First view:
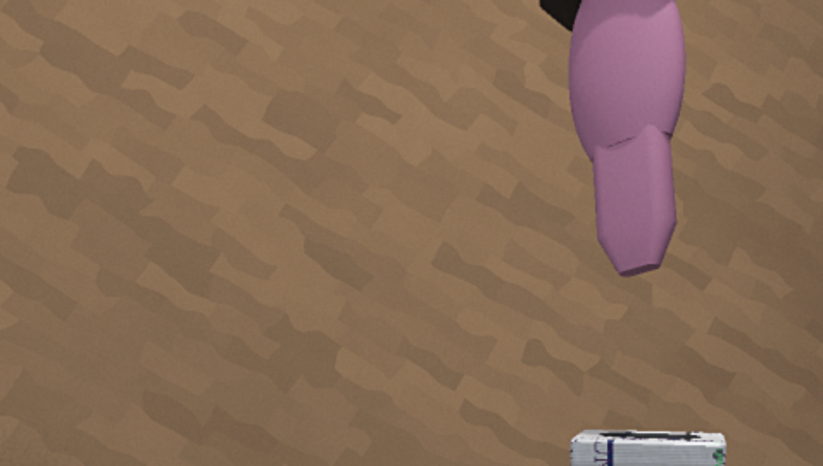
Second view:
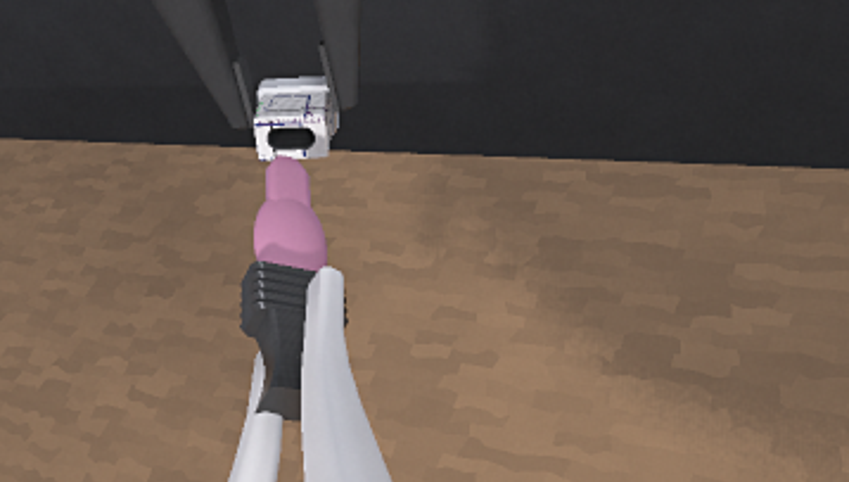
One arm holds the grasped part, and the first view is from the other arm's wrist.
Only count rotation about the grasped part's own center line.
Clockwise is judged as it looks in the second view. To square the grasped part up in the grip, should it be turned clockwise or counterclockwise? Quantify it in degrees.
Clockwise, 12°

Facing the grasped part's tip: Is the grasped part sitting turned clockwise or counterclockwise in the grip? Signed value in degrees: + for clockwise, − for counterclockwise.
12

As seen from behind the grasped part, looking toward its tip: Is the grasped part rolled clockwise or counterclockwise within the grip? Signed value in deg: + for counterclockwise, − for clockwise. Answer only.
12

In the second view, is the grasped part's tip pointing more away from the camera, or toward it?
Away

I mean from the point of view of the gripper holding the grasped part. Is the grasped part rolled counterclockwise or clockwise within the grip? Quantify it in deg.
Counterclockwise, 12°
